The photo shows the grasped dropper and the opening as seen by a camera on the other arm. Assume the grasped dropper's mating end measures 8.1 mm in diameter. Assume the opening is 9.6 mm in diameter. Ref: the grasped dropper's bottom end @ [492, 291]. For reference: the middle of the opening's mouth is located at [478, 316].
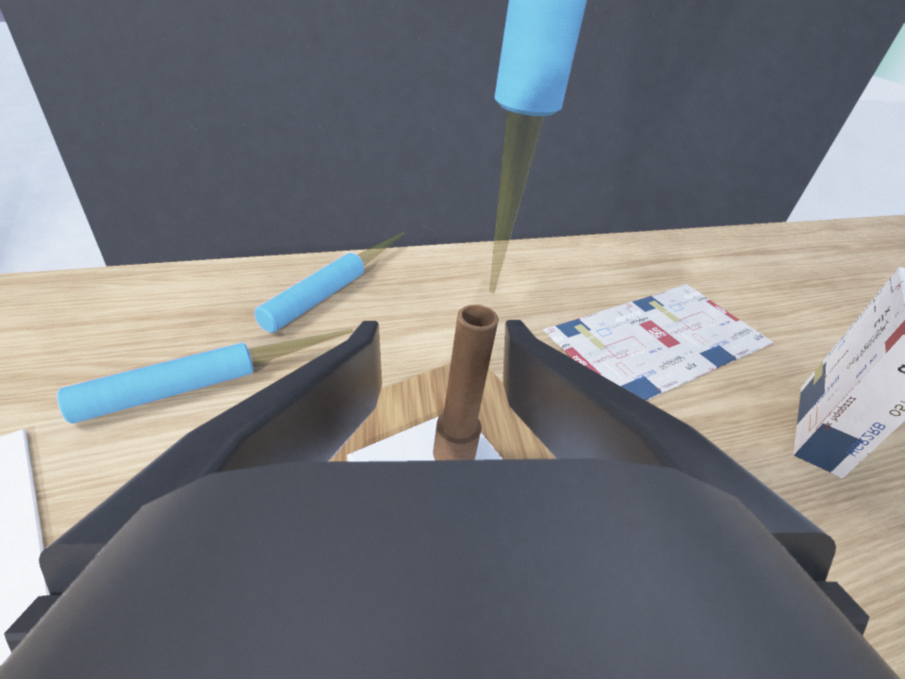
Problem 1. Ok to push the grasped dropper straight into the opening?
No. Shift the grasped dropper 3 mm left. Then guide it straight in.
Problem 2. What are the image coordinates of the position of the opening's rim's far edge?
[480, 306]
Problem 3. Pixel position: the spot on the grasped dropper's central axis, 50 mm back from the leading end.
[529, 93]
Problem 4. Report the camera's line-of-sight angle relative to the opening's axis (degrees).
53 degrees
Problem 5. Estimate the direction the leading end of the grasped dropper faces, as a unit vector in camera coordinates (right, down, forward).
[-0.10, 0.76, 0.65]
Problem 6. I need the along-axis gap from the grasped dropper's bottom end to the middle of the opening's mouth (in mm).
9 mm
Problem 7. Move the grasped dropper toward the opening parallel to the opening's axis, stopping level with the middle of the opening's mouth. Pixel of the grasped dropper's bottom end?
[487, 317]
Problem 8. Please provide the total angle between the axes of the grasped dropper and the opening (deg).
0 degrees
